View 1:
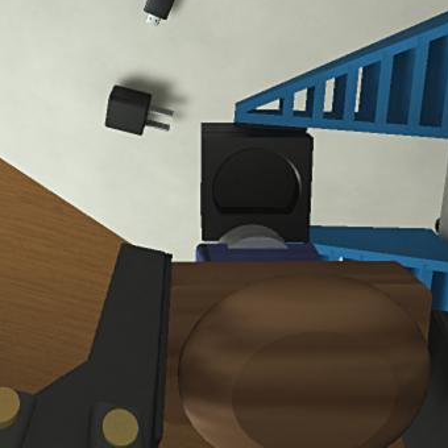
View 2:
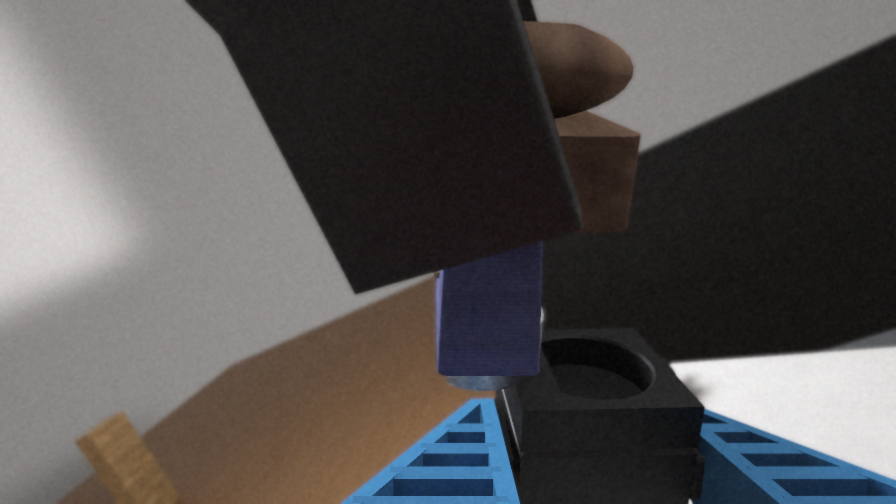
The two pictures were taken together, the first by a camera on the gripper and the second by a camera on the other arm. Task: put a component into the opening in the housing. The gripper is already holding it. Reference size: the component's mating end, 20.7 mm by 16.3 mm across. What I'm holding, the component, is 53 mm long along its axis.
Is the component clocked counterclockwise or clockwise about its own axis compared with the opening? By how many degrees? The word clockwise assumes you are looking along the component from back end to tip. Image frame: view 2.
clockwise, 1.0°
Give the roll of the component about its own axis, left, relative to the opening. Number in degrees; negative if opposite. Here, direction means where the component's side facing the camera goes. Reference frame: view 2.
+1.0
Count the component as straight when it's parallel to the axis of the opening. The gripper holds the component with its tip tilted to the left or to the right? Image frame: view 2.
The tip is tilted to the left.
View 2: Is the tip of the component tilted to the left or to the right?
The tip is tilted to the left.
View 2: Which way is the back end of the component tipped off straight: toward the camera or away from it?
The back end is tipped toward the camera.
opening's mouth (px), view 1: (256, 190)
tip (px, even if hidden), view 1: (249, 261)
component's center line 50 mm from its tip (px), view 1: (308, 384)
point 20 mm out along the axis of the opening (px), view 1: (267, 217)
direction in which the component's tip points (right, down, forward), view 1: [-0.03, -0.17, 0.98]
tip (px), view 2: (479, 356)
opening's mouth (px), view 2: (586, 363)
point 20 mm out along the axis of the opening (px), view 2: (596, 253)
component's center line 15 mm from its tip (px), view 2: (482, 277)
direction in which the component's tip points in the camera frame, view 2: [-0.02, 0.93, 0.37]
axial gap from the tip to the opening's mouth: 1 mm
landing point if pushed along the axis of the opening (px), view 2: (479, 361)
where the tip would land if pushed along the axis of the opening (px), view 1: (249, 260)
